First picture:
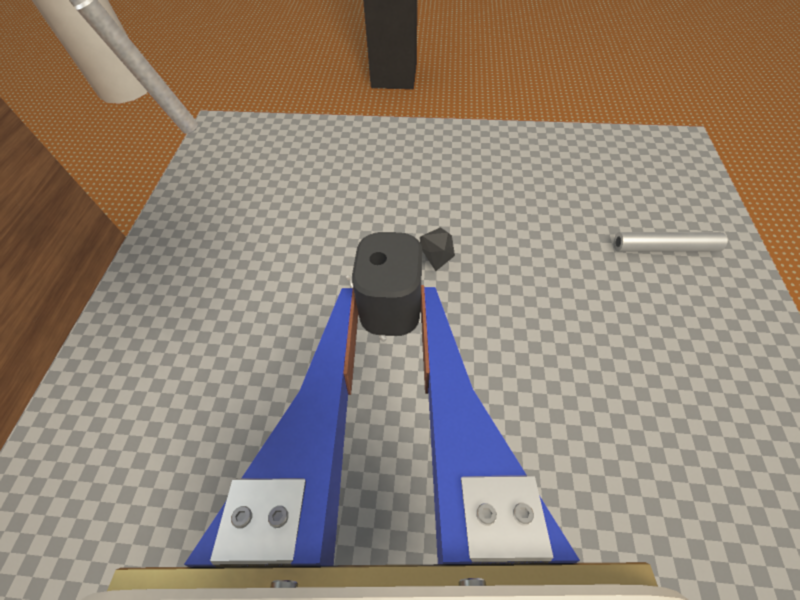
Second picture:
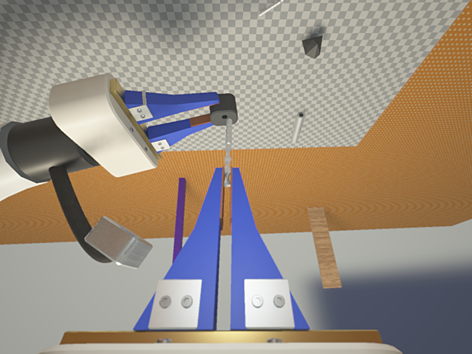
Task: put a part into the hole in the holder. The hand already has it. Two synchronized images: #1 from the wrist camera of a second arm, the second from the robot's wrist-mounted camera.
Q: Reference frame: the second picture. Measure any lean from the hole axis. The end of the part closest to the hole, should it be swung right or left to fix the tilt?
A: It should be swung left.
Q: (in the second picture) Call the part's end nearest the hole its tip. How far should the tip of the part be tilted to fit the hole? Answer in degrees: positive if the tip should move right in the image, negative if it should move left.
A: -5°
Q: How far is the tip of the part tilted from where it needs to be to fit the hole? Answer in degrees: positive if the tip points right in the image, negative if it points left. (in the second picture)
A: +5°
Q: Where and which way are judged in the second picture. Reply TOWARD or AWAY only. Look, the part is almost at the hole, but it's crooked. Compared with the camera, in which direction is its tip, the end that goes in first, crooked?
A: AWAY
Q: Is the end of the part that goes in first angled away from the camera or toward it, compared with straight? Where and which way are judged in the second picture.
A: away
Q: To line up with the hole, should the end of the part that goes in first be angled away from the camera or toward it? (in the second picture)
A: toward
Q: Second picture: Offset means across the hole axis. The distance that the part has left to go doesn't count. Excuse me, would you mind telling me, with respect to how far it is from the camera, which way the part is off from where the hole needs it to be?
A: Too near the camera
